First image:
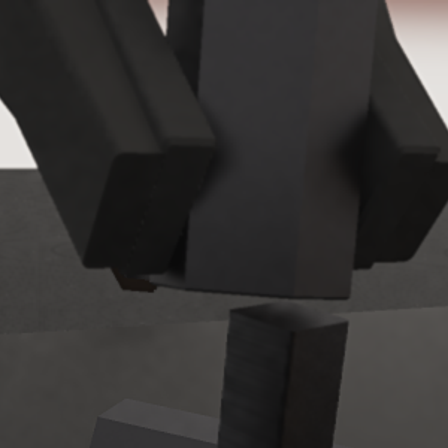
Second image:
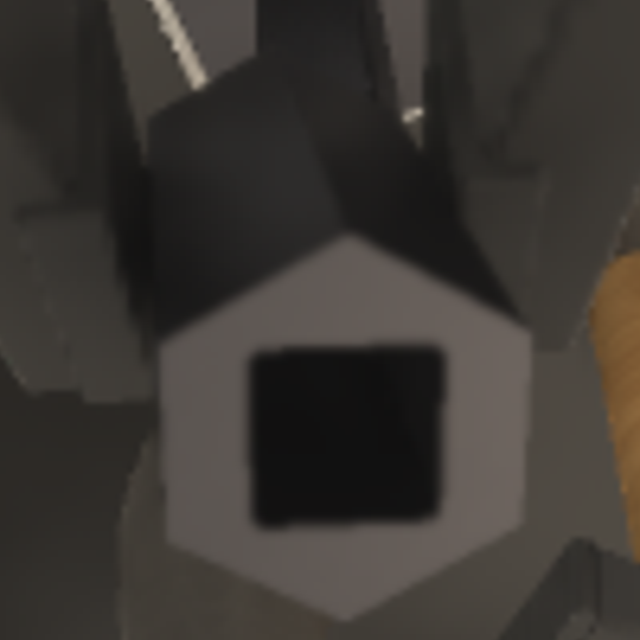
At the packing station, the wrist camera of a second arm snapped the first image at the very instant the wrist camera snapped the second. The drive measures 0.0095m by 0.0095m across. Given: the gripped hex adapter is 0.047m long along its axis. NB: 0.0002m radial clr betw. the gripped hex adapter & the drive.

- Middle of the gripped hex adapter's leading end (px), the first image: (248, 292)
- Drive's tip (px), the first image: (289, 315)
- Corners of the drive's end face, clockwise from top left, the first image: (226, 309), (286, 300), (352, 320), (292, 331)
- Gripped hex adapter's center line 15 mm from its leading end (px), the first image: (259, 145)
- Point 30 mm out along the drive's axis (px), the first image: (322, 16)
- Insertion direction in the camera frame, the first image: [-0.08, 0.94, 0.33]
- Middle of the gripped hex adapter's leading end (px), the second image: (271, 182)
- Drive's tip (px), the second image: (339, 166)
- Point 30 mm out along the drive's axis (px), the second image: (362, 377)
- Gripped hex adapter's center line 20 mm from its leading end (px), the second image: (296, 266)
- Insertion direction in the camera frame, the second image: [-0.07, -0.65, 0.76]
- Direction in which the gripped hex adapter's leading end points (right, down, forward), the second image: [-0.14, -0.50, 0.85]
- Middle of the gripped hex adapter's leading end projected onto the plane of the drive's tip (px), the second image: (271, 167)
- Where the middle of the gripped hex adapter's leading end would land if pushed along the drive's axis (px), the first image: (245, 316)

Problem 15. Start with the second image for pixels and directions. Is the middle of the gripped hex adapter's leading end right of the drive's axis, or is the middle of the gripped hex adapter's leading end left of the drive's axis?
Left

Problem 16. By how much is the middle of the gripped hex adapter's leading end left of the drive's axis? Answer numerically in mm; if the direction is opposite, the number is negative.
5

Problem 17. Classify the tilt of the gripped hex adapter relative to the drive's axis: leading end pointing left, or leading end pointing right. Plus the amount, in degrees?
4° left

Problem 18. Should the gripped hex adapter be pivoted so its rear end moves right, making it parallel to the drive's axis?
No

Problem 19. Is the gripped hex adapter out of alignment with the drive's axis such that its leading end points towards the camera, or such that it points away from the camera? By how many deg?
10° away

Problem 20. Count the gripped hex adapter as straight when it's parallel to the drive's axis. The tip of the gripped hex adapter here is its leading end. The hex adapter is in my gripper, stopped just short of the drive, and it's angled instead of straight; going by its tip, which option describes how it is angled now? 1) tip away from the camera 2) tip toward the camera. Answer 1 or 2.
1

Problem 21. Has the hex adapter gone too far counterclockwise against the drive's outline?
No

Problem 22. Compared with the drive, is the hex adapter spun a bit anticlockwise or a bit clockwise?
clockwise
